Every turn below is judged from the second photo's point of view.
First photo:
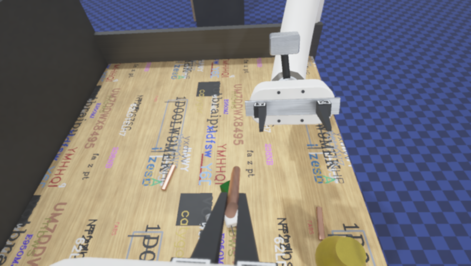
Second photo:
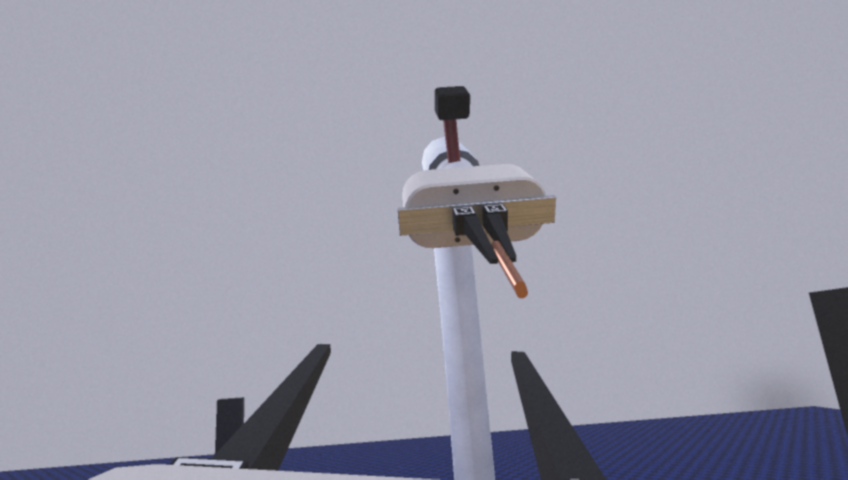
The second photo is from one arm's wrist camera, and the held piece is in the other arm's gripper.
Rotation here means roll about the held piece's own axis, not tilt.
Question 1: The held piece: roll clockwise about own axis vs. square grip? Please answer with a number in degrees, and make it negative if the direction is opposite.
-16
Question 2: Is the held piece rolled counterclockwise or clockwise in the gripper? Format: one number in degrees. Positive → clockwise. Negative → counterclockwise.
-16
